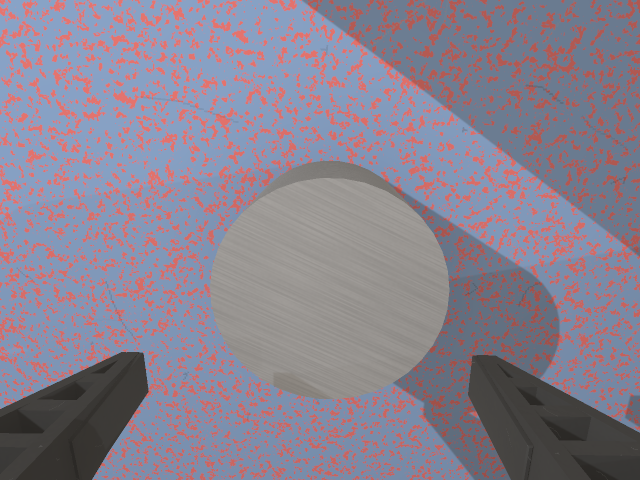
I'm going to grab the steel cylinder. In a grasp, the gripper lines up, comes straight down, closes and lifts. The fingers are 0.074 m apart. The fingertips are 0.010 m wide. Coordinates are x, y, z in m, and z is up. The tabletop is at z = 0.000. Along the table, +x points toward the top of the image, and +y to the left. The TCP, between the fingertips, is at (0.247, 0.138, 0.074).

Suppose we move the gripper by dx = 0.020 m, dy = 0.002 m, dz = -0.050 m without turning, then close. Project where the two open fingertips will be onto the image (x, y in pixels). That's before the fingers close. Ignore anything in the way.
(196, 231) and (420, 232)

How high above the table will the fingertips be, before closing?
0.025 m

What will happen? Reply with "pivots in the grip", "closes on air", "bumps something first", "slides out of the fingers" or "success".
bumps something first
